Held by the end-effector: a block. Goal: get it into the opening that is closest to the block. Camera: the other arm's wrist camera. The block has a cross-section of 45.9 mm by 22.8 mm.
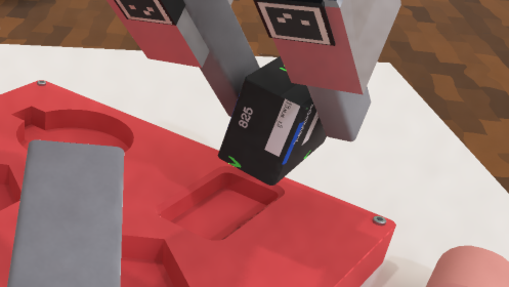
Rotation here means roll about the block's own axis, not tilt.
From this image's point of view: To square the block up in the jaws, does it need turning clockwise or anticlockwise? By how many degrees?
0 degrees
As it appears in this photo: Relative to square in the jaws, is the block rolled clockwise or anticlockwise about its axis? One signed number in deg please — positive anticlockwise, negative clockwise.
0
